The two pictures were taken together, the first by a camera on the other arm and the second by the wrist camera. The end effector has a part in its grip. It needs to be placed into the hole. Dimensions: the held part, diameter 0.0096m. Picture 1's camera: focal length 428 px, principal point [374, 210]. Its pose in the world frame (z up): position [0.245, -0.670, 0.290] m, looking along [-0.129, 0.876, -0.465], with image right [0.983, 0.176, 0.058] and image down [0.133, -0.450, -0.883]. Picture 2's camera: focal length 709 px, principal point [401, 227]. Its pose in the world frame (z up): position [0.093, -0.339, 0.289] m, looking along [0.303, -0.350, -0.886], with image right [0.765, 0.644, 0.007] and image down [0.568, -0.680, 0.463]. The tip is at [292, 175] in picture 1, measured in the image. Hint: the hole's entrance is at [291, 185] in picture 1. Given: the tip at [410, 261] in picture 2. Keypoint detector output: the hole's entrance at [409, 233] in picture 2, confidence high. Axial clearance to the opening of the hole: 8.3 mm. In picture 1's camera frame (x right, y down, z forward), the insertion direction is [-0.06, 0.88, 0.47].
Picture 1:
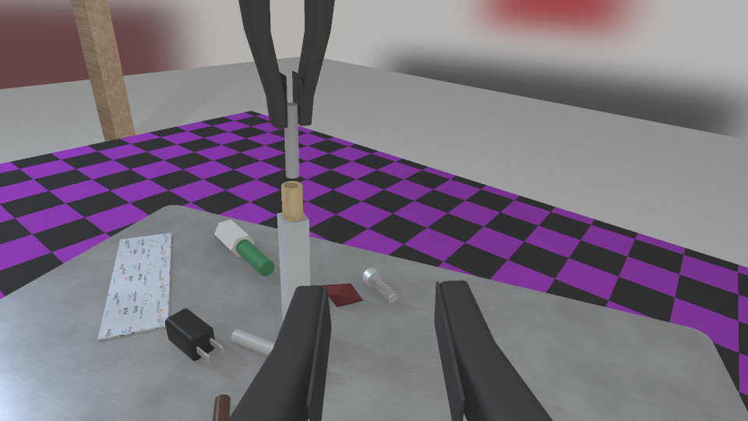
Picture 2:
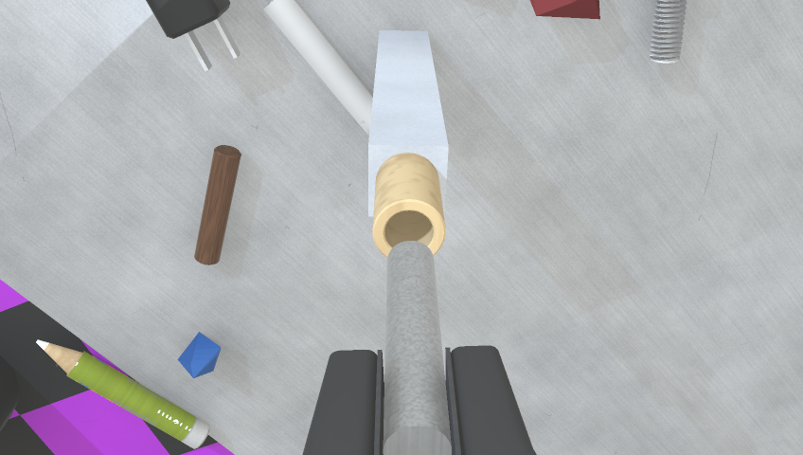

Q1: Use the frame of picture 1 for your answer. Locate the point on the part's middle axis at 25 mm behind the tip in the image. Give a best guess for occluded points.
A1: [291, 143]
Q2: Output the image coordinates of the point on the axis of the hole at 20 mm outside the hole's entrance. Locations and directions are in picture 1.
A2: [291, 160]
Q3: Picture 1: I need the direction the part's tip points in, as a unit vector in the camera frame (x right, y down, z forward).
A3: [-0.06, 0.88, 0.47]
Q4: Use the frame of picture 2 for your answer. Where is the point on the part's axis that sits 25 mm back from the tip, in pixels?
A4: [413, 333]
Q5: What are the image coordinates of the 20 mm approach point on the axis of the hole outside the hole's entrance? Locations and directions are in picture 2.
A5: [410, 282]
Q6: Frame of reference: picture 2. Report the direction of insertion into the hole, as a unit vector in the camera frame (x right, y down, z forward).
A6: [-0.01, -0.46, 0.89]
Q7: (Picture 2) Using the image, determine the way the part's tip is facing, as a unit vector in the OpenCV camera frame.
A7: [-0.01, -0.46, 0.89]
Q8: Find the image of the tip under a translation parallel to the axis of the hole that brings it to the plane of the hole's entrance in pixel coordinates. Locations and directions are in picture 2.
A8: [409, 241]
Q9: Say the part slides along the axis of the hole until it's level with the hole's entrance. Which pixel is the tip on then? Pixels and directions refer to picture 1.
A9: [293, 186]
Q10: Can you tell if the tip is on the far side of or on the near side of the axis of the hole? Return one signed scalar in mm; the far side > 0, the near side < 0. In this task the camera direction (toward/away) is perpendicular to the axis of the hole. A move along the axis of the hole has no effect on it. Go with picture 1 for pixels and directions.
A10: -2
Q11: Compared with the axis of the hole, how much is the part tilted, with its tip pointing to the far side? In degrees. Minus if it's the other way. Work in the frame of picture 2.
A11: 0.0
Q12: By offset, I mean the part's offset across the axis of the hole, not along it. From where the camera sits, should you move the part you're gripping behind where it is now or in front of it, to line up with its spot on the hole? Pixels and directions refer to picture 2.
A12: In front
